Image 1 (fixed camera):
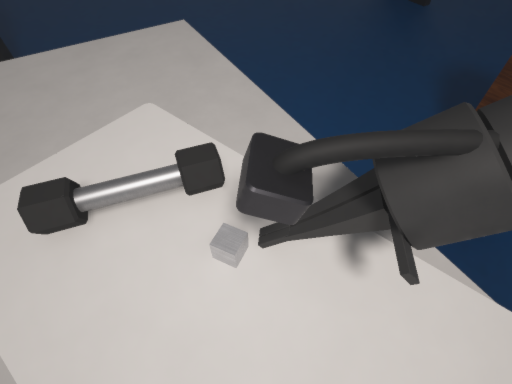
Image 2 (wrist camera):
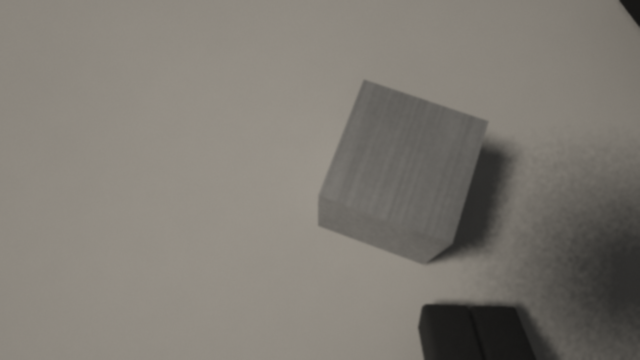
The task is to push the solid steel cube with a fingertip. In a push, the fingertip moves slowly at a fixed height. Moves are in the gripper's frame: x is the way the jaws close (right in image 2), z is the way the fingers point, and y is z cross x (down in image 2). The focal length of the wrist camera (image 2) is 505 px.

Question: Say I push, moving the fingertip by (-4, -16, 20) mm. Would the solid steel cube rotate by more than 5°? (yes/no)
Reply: yes
